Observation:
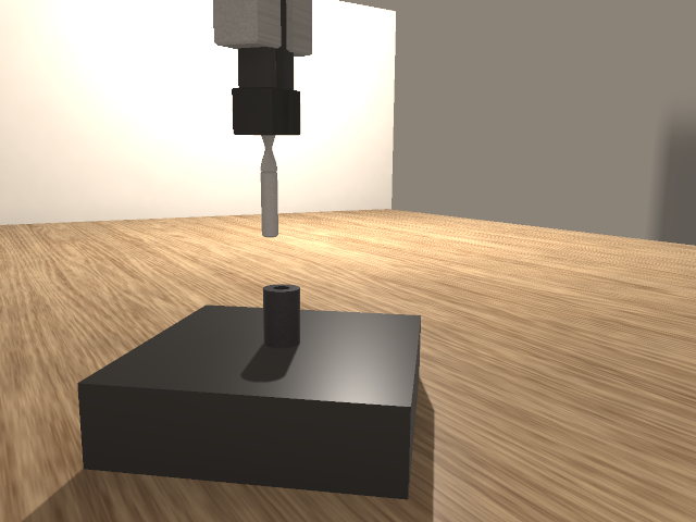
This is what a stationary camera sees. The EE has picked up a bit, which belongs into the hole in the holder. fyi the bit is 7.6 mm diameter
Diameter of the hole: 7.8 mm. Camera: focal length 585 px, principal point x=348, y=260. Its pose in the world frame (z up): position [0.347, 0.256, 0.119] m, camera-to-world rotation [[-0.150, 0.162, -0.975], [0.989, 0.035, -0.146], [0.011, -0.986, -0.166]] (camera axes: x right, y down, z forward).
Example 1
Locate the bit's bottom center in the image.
x=270, y=236
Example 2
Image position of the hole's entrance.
x=281, y=287
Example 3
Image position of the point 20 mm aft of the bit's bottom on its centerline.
x=269, y=192
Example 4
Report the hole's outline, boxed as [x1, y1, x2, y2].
[273, 286, 289, 289]
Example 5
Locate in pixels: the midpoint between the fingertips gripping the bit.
x=267, y=134
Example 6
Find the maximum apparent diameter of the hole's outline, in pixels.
17 px
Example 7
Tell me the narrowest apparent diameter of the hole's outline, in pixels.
4 px
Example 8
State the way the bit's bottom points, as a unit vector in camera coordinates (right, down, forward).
[-0.01, 0.98, 0.22]
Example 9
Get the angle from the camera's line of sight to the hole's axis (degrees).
77.8°
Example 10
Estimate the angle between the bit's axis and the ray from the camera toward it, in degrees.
79.8°
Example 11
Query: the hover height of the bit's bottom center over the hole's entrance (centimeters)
2.34 cm
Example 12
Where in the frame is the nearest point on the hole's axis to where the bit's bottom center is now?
x=281, y=237
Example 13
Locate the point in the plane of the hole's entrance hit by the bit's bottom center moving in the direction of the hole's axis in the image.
x=270, y=286
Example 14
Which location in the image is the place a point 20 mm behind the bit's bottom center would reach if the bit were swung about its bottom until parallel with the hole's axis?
x=269, y=192
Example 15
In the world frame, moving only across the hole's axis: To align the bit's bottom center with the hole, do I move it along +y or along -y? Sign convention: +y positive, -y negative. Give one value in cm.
0.59
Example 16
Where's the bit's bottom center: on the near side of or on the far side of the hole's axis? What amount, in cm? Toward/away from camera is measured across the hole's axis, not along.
Hard to tell from this view: probably between 0.40 cm to the near side and 0.60 cm to the far side. A closer look or another angle would help.
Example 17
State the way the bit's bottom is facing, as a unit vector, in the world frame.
[-0.05, -0.01, -1.00]
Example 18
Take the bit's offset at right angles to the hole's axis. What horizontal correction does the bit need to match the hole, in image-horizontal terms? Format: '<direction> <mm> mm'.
right 4.9 mm
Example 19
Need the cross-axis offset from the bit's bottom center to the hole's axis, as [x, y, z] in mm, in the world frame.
[2.6, 5.9, 0.0]
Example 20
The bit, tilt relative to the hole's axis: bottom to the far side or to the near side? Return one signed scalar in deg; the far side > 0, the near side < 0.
3.0
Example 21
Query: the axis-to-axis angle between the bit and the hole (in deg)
3.0°
